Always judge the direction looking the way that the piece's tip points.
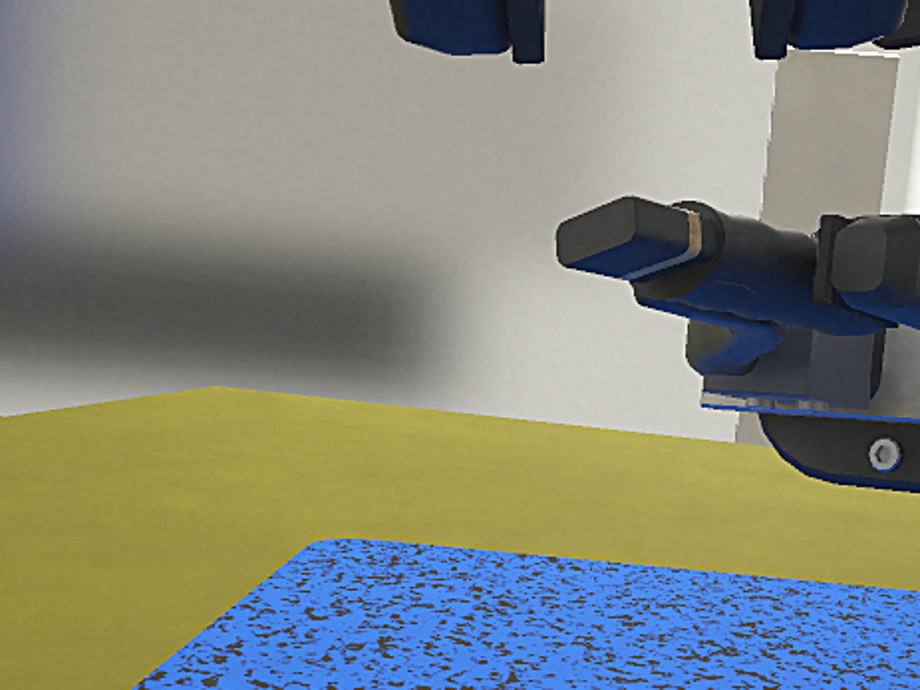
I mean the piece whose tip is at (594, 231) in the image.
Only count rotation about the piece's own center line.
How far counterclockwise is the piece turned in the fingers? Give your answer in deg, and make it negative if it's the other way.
-12
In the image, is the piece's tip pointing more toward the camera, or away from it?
toward
